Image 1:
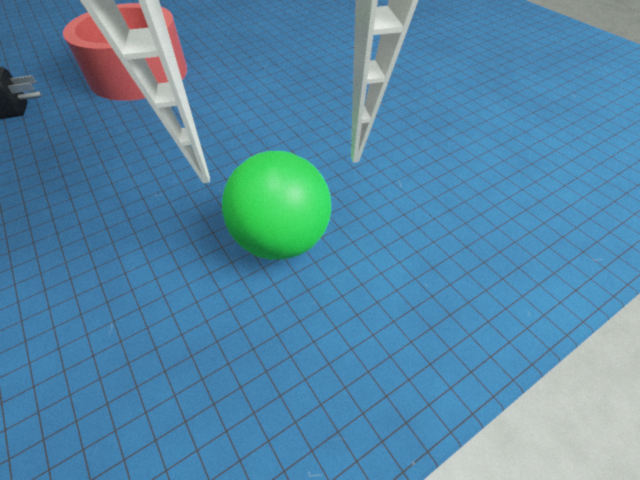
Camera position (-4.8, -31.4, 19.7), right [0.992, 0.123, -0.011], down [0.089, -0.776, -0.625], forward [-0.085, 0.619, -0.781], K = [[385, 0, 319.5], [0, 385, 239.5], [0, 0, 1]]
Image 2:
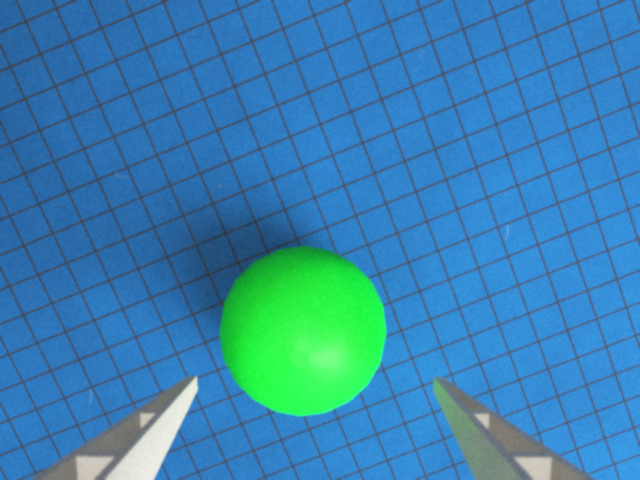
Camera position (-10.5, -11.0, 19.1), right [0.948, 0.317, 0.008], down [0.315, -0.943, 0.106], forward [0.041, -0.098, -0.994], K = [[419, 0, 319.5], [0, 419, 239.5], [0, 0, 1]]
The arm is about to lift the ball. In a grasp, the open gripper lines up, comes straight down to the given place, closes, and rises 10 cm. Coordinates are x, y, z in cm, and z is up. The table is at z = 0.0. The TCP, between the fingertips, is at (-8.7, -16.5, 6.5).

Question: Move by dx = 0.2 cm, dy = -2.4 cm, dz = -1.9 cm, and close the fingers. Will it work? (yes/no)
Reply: no

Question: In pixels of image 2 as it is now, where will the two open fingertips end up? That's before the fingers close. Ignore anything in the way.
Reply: (198, 420) and (401, 421)
